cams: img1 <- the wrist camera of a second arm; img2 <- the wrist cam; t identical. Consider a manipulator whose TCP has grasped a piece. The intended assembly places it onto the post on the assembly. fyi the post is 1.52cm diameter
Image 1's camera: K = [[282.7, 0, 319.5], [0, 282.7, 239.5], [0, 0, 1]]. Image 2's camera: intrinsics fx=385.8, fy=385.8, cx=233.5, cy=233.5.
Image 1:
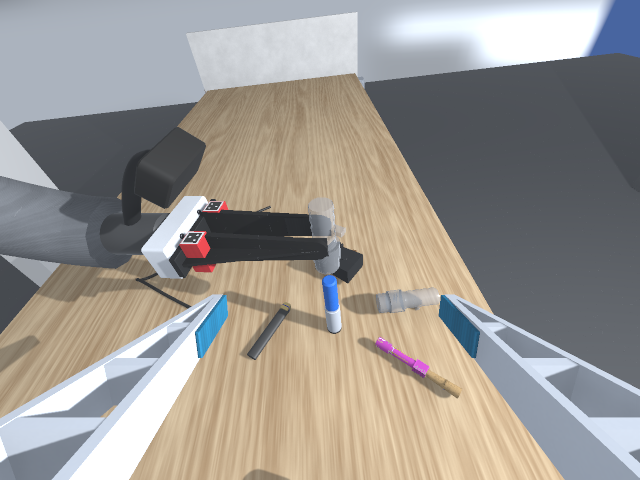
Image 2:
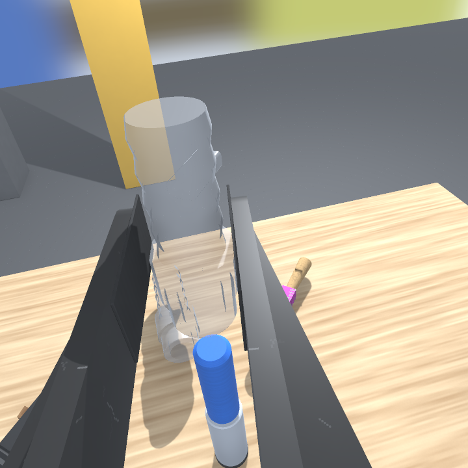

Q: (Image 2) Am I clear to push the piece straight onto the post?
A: Yes. It's lined up and straight, so slide it straight on.
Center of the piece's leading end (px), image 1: (327, 265)
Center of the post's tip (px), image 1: (329, 279)
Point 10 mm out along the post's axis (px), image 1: (328, 273)
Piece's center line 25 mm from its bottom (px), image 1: (325, 246)
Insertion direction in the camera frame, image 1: [0.09, 0.73, 0.68]
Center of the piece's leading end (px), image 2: (204, 311)
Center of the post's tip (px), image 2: (211, 347)
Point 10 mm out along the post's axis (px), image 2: (208, 331)
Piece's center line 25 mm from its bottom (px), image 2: (193, 258)
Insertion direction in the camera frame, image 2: [0.08, 0.78, 0.62]
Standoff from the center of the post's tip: 22 mm
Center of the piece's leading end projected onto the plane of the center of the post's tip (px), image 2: (211, 347)
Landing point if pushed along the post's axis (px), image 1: (329, 279)
